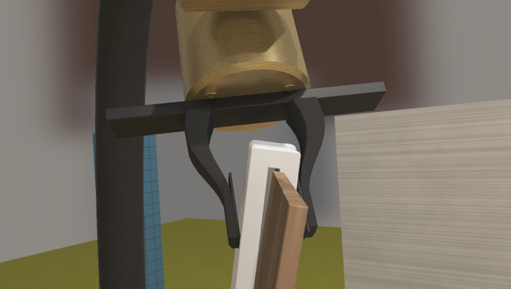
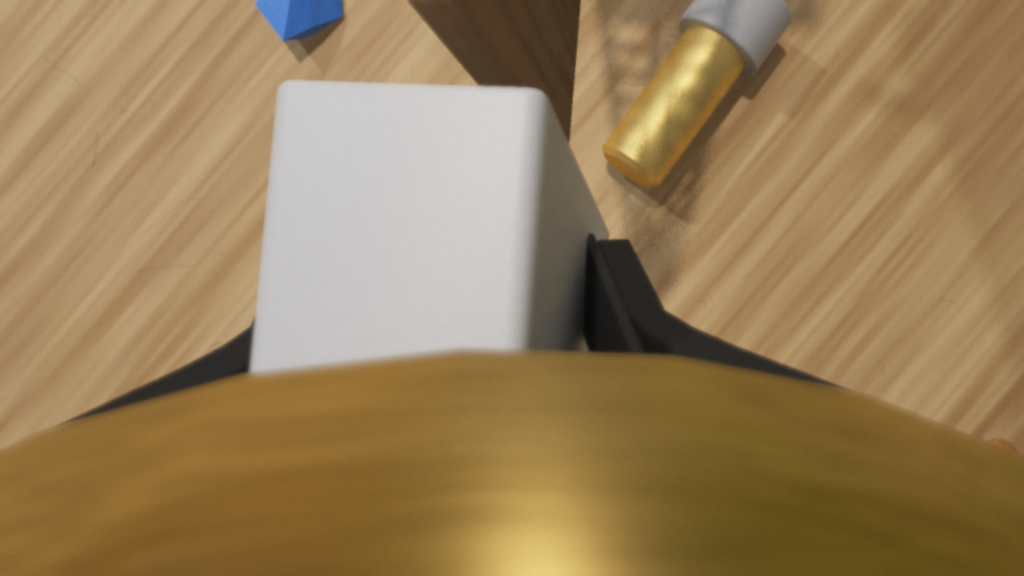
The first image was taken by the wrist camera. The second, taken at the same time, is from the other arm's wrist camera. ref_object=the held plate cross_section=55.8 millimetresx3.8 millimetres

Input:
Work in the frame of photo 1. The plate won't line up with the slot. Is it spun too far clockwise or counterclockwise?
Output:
It's spun 2.5° too far clockwise.
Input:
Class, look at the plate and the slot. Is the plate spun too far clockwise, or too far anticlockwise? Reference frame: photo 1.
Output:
clockwise
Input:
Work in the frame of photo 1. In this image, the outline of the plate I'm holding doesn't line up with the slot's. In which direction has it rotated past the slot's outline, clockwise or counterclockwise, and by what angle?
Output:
Clockwise, 2.5°.
